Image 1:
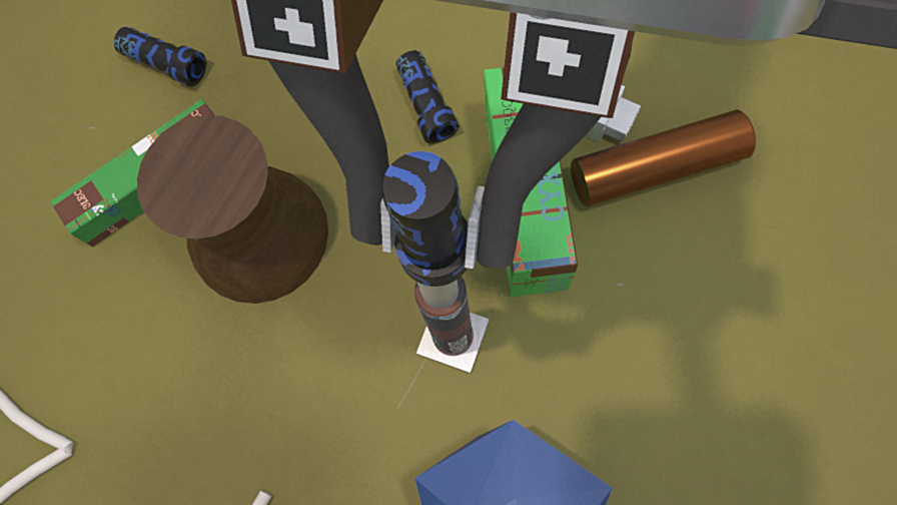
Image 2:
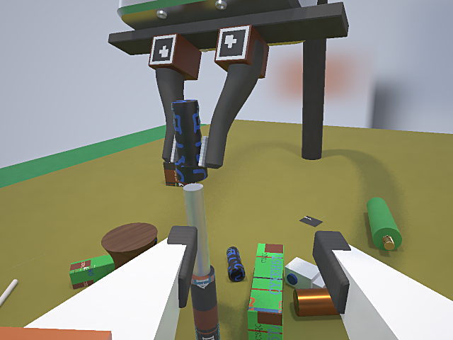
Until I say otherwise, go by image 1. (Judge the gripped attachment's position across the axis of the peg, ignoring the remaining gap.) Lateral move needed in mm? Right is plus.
-1.6 mm
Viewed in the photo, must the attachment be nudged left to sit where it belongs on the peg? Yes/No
Yes
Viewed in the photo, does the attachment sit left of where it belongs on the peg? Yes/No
No
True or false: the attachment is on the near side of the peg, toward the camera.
True
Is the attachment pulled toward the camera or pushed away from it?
pulled
